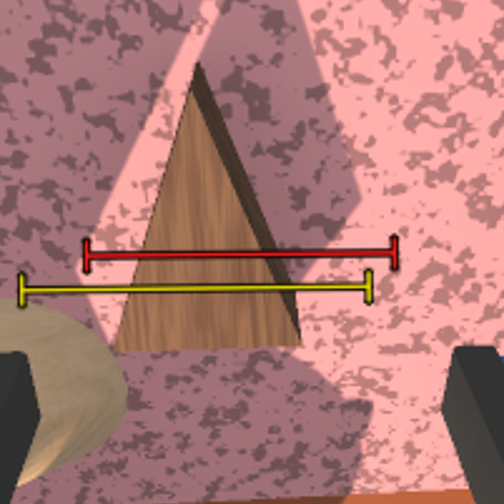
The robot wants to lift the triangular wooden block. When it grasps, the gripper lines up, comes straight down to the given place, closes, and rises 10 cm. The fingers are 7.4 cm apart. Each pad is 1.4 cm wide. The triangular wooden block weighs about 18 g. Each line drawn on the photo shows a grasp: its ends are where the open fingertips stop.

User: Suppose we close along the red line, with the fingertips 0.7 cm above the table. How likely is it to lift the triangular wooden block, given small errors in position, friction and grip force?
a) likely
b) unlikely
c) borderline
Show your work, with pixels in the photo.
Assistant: Open fingertips: (86, 255) and (394, 252)
Way in: clear.
The fingers overlap it by 1.4 cm from their tips.
Width at the pads: 3.7 cm
Once gripped, the pads press on it about 20° from head-on.
Weight: about 18 g
Center of mass: (205, 248), 0.4 cm horizontally from the middle of where it's gripped
The pads can hold that.
Answer: a
